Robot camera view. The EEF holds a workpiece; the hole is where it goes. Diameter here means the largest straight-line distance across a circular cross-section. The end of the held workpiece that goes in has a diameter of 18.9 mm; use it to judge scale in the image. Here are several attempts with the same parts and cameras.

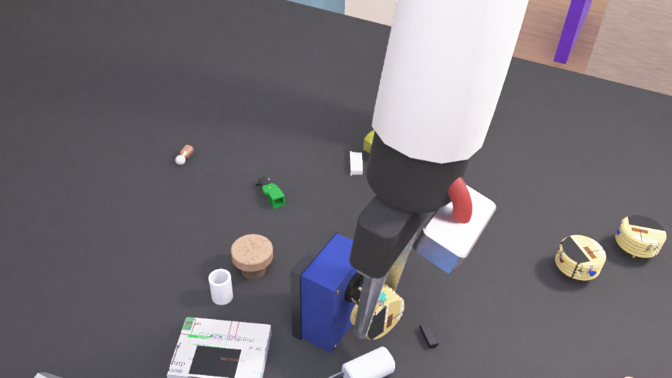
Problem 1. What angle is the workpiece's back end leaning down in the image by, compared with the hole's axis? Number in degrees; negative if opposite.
16
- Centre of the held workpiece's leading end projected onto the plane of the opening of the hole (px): (355, 292)
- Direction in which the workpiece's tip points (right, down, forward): [-0.62, -0.52, 0.59]

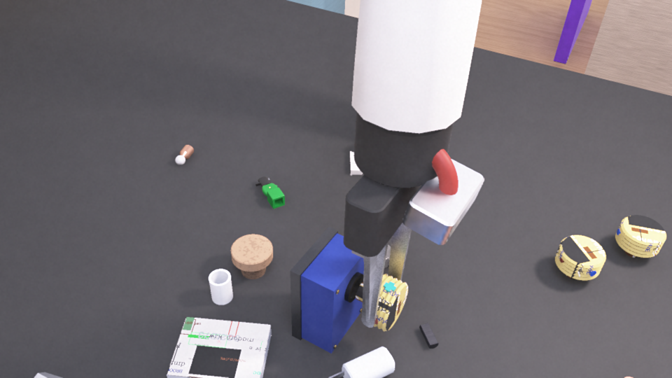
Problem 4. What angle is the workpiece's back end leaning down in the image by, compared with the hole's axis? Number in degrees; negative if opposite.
0
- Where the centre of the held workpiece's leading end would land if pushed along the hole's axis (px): (356, 288)
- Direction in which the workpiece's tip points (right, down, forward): [-0.86, -0.36, 0.37]

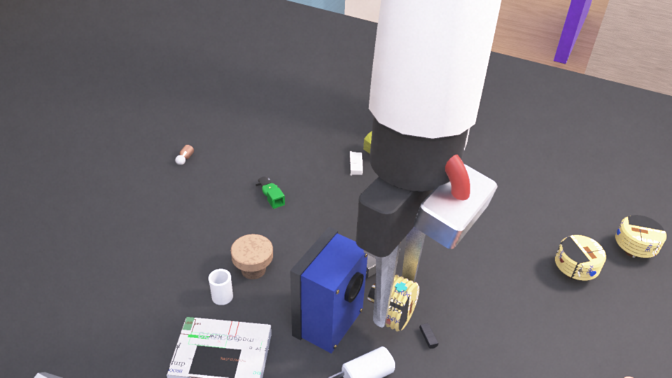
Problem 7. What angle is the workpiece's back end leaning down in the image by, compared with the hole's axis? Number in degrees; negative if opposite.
-2
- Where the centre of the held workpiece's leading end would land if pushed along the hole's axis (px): (361, 286)
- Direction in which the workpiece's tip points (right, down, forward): [-0.86, -0.32, 0.39]

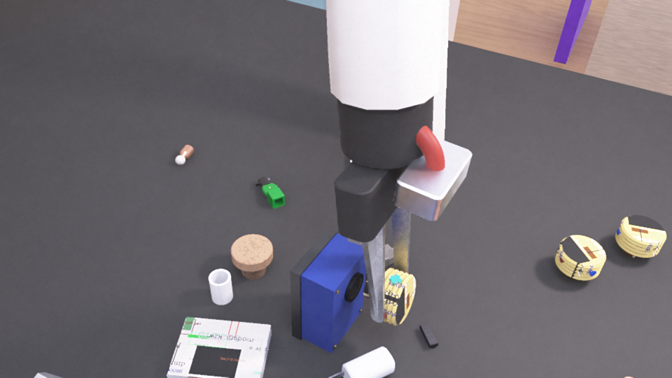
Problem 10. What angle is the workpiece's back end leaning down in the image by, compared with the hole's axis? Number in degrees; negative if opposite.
-5
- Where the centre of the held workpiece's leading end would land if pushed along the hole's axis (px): (358, 282)
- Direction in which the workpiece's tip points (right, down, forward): [-0.87, -0.25, 0.42]

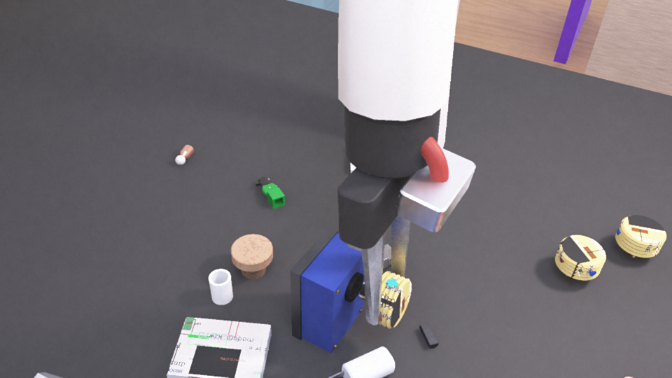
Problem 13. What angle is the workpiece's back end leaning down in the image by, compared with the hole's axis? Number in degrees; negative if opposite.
-3
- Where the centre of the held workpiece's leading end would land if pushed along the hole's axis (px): (357, 286)
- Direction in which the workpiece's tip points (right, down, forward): [-0.86, -0.30, 0.41]

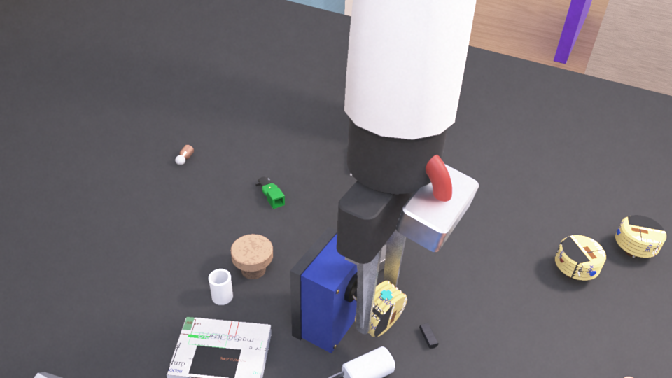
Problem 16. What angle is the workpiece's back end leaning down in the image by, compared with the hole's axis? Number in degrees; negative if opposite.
13
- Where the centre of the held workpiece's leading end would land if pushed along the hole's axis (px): (355, 288)
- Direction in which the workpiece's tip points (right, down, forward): [-0.71, -0.54, 0.45]
